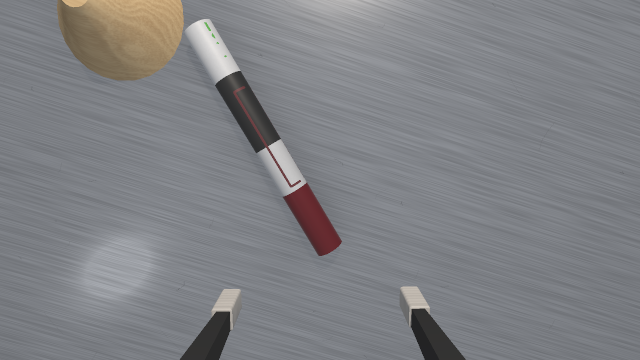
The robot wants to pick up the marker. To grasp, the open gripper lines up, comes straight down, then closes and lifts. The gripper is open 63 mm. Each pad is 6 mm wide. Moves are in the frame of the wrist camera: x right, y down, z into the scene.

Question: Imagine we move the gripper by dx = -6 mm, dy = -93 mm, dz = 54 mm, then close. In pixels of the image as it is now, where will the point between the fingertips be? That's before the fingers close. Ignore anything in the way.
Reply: (309, 96)

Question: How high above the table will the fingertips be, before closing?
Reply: 6 mm

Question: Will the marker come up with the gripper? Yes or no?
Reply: No
